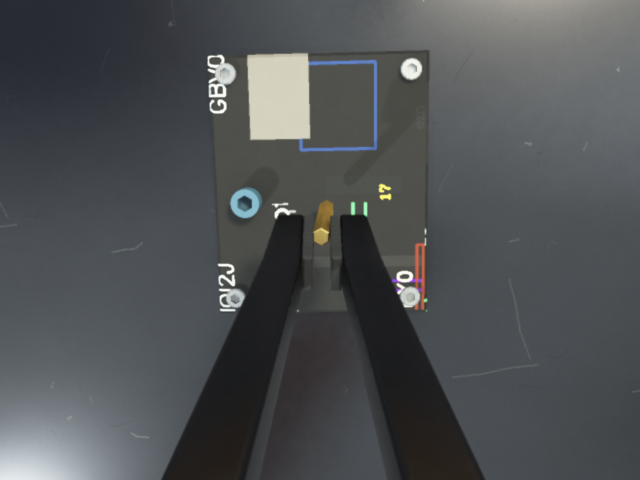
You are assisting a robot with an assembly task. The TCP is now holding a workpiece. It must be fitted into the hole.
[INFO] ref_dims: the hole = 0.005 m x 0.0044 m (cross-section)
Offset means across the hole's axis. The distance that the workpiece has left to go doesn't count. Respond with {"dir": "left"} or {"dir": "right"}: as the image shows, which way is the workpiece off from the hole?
{"dir": "right"}
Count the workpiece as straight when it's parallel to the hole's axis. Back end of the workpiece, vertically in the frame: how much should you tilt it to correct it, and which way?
5°, up
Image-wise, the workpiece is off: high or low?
Low
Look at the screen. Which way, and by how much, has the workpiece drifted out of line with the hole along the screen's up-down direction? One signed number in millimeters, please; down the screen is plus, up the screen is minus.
+1 mm
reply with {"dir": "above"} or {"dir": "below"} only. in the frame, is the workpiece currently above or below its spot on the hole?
{"dir": "below"}
